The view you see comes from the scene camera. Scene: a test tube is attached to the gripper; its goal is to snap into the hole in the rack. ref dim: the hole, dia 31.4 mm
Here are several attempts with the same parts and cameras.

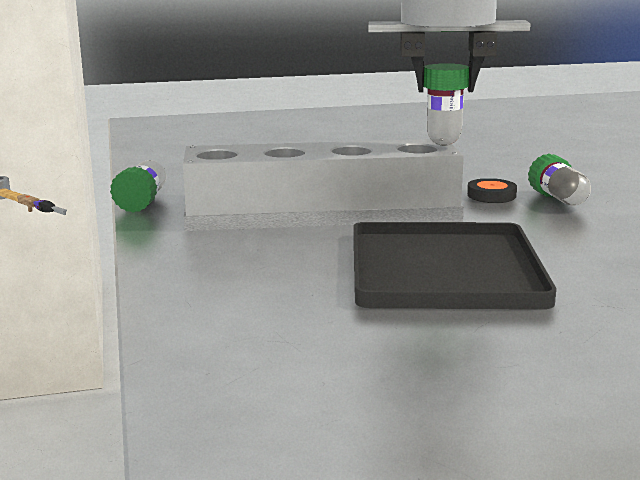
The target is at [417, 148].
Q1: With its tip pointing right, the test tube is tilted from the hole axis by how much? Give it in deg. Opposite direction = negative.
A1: +1
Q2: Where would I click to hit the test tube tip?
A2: [443, 145]
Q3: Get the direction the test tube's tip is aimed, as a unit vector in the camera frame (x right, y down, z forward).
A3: [0.02, 0.94, 0.34]

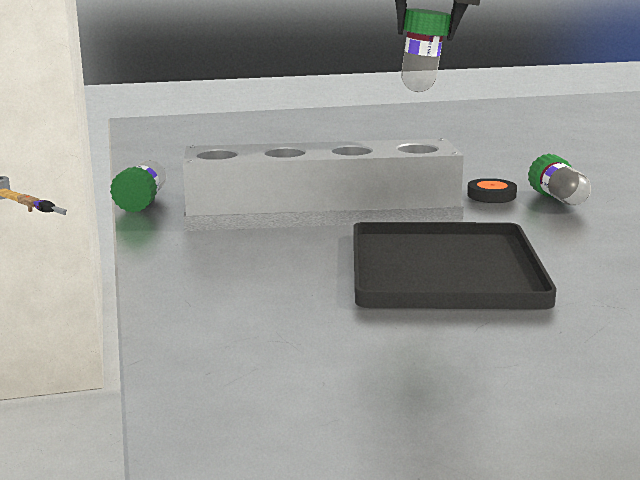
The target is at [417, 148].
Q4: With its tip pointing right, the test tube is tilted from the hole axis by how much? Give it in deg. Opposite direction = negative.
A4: -7
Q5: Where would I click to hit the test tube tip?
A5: [416, 91]
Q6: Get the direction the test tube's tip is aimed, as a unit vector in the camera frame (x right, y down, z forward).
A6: [-0.11, 0.93, 0.35]

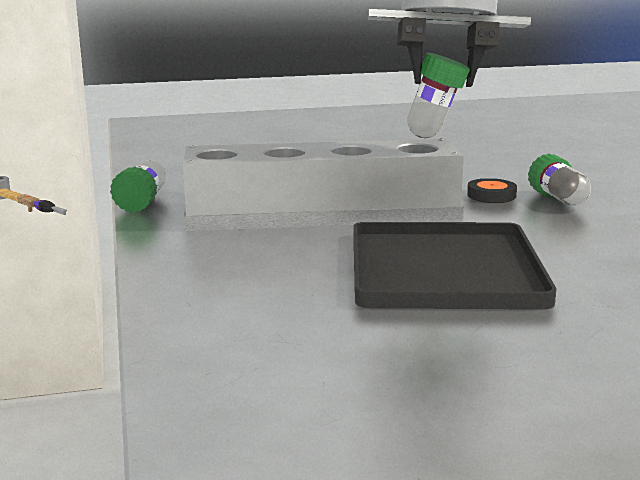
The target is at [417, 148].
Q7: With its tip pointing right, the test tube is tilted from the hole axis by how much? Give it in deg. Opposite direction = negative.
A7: -19
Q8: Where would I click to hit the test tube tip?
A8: [418, 136]
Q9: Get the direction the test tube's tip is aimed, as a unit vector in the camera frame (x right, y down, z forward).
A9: [-0.32, 0.88, 0.35]

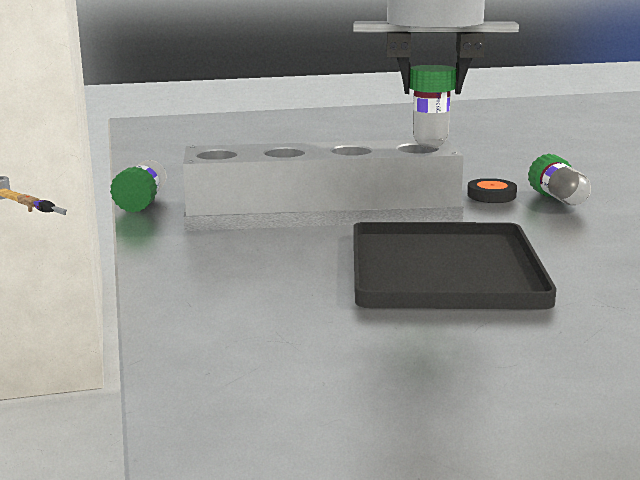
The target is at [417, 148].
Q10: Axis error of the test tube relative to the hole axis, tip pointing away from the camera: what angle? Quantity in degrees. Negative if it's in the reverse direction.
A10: 0
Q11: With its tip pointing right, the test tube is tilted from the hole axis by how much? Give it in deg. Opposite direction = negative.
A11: 0
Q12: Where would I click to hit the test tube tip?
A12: [430, 148]
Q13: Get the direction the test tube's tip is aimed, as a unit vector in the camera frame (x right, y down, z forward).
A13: [0.01, 0.94, 0.34]

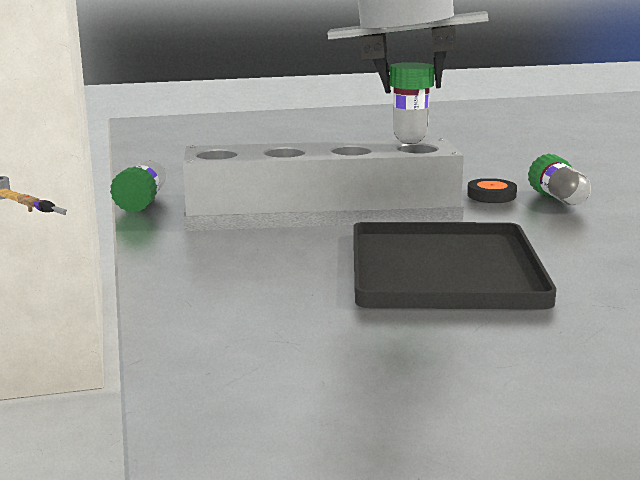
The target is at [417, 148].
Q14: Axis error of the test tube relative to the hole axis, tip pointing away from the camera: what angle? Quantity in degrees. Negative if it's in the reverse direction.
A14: 0
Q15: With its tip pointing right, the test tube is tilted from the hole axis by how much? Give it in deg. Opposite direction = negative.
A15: 0
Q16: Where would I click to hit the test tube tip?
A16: [409, 143]
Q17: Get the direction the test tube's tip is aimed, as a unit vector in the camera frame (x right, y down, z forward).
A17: [0.01, 0.94, 0.34]

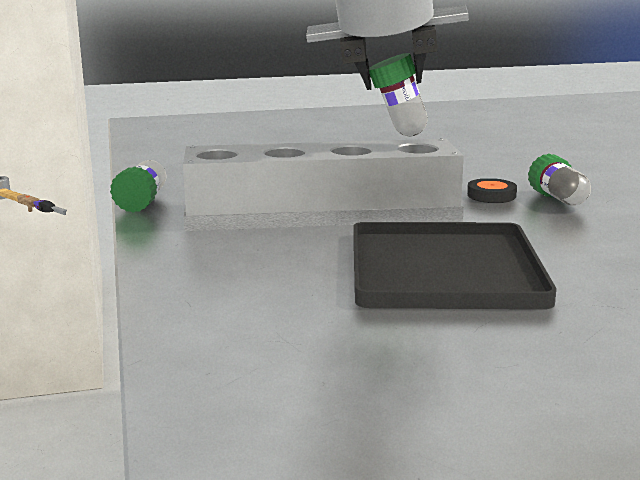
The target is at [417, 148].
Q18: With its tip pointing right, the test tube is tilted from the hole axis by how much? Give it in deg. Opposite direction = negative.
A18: +21
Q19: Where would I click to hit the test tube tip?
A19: [415, 134]
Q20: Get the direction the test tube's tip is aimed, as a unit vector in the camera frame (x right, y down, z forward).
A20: [0.37, 0.89, 0.28]
